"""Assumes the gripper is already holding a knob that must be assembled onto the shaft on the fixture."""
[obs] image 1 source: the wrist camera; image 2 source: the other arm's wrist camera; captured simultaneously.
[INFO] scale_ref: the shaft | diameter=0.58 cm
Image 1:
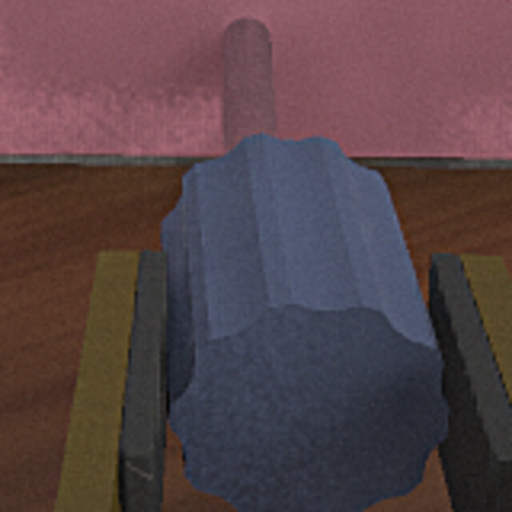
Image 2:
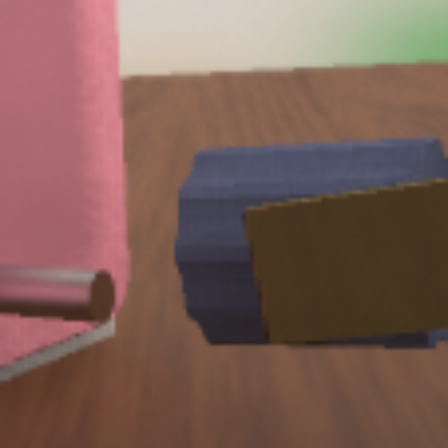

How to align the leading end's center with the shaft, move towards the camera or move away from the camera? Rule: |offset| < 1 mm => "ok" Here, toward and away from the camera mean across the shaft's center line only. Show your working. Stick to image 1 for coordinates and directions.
Image 1: leading end at [278, 234], shaft at [252, 201]
Image 2: leading end at [215, 245], shaft at [102, 296]
Let g be the gap along the axis, d the offset away from image 1's camera, and s the offset to the right in image 1
s ≈ 2.3 mm
In image 1 it looks 2.9 mm out along the axis: 0.6 g + 0.8 d - 0.01 s = 2.9
In image 2 it looks 11.3 mm out along the axis: 0.87 g + 0.14 d + 0.47 s = 11.3
Solving: g = 12.7 mm, d = -5.9 mm
So: away
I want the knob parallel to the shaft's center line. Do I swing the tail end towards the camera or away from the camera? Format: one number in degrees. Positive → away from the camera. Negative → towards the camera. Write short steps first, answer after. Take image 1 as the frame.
If it were straight, the knob would be seen about 38° from end-on
It's seen about 36° from end-on
Its tail end leans 38 - 36 = 2° towards the camera, so its leading end points away from the camera
So: 2
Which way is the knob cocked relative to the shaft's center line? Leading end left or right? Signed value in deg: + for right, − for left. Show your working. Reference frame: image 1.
Leading end at [278, 234]
20 mm back along its center line: [307, 393]
If it were straight, that would be at [289, 405]
The difference has a component of 17.9 px right
At about 13.5 px/mm, that's 17.9 / 13.5 = 1.3 mm
Its tail end leans asin(1.3 / 20) = 4° that way, so its leading end points left
So: -4
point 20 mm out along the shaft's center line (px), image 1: [258, 346]
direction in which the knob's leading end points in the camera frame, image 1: [-0.04, -0.36, 0.93]
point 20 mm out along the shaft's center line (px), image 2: [274, 310]
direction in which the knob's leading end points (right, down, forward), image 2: [-0.82, 0.05, 0.57]
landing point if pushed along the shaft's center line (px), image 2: [108, 239]
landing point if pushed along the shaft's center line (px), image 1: [273, 150]
